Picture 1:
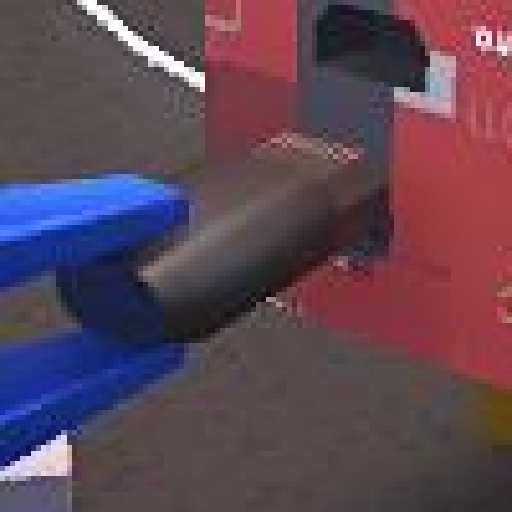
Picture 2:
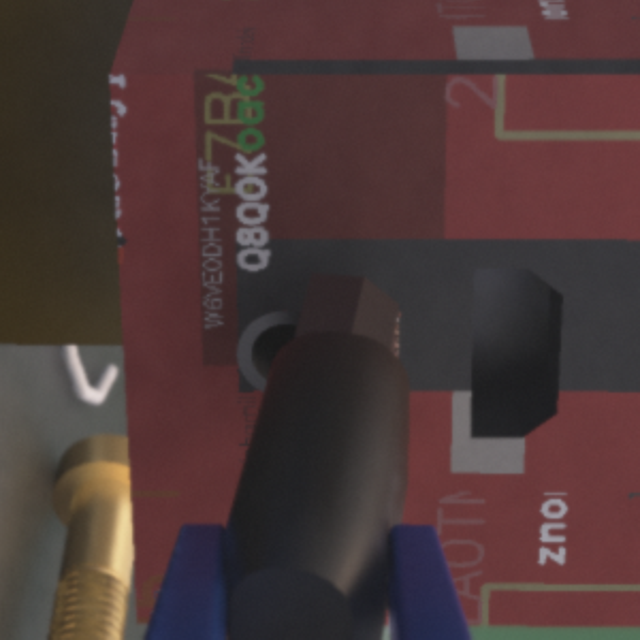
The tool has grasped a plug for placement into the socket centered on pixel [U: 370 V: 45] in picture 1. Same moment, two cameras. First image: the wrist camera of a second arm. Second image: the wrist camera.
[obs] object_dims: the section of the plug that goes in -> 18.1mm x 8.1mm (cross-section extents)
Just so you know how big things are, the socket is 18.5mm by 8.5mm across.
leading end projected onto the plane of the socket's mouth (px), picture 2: (355, 334)
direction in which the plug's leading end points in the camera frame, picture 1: [0.58, -0.40, 0.71]
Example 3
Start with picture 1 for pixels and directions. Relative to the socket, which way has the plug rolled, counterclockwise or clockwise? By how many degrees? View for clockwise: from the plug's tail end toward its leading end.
clockwise, 1 degree
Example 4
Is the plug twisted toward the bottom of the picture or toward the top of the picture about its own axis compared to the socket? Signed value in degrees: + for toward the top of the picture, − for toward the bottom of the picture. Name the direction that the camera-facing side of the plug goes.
-1
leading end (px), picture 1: (329, 171)
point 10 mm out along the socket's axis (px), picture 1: (313, 60)
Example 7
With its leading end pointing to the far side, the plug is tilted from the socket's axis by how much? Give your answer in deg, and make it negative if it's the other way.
+2
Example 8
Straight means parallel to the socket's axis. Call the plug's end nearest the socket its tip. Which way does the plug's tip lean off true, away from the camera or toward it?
Away
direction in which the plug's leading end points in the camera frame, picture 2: [0.15, -0.46, 0.88]
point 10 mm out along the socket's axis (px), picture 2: (524, 408)
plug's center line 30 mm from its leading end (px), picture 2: (309, 567)
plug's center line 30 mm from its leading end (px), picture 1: (167, 267)
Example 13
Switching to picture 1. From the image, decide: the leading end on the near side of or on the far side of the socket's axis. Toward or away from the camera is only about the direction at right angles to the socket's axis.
far side
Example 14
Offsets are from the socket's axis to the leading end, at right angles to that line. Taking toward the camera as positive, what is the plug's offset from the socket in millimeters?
-8 mm
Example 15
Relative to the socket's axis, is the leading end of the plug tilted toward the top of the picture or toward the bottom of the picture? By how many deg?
up, 9 degrees
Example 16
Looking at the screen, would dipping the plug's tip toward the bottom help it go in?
Yes
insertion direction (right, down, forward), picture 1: [0.66, -0.26, 0.71]
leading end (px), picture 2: (355, 356)
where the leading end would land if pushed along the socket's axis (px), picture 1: (354, 163)
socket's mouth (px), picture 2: (516, 355)
